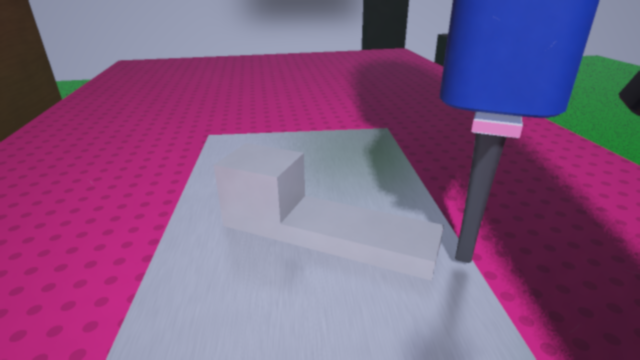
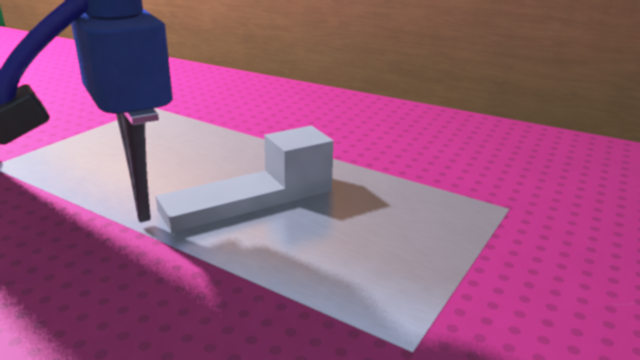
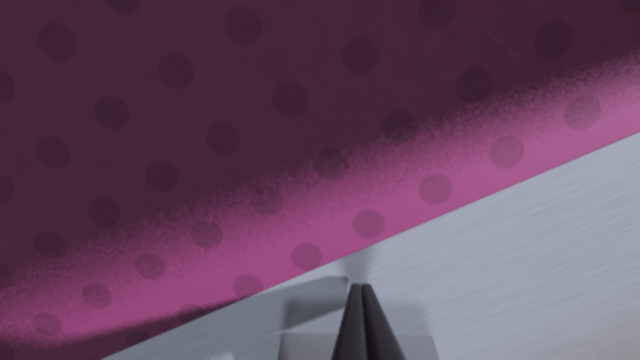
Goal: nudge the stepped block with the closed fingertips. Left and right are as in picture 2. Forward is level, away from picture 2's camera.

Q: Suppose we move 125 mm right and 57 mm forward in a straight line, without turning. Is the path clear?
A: No
